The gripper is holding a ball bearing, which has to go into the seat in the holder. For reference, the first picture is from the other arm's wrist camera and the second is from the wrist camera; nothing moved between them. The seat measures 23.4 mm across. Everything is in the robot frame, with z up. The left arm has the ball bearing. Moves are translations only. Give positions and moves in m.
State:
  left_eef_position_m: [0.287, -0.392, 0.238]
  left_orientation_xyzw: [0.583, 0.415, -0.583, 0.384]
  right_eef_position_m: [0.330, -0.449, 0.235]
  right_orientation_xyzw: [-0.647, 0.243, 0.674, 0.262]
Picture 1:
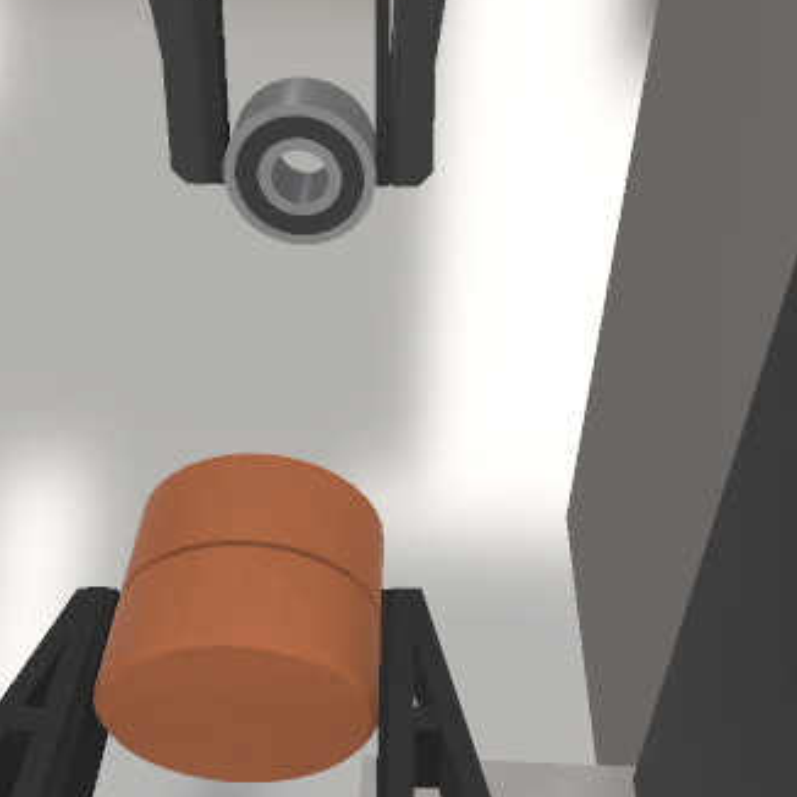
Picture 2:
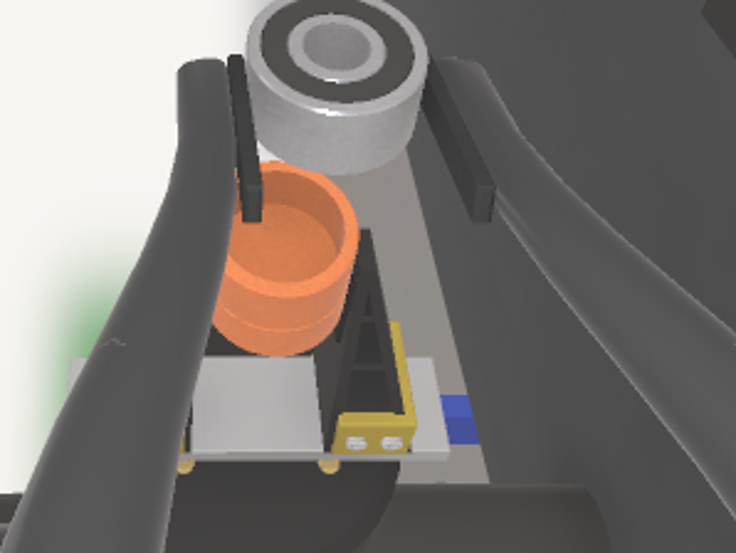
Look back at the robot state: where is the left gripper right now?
[0.287, -0.392, 0.238]
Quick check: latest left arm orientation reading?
[0.583, 0.415, -0.583, 0.384]
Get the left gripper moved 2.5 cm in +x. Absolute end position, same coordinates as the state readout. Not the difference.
[0.312, -0.392, 0.238]
